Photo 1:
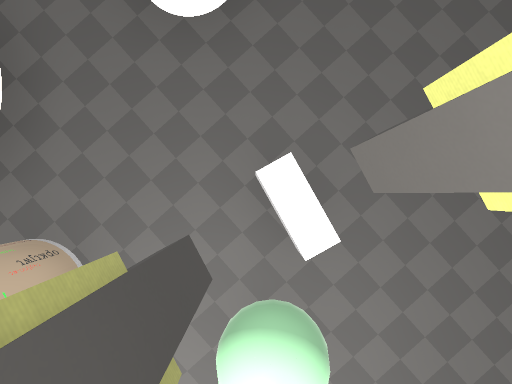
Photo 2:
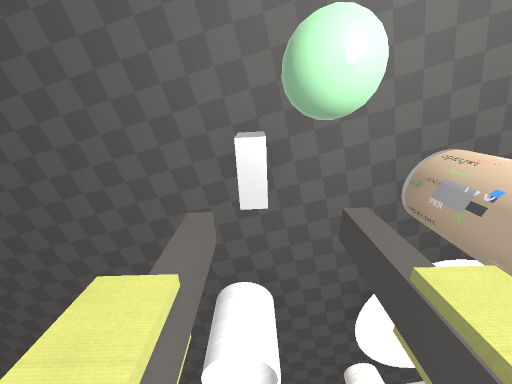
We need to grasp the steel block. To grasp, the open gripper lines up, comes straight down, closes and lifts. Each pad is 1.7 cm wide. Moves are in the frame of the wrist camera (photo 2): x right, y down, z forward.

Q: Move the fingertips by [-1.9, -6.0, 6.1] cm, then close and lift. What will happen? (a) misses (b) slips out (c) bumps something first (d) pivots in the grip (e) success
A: e

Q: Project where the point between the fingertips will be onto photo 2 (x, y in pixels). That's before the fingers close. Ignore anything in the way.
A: [246, 137]

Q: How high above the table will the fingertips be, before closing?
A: 1.7 cm

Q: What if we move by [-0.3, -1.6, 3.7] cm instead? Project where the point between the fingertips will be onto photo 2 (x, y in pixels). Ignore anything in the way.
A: [267, 192]

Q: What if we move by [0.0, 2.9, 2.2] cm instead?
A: [273, 266]

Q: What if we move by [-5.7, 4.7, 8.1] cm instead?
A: [204, 262]

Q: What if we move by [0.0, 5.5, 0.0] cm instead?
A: [277, 331]
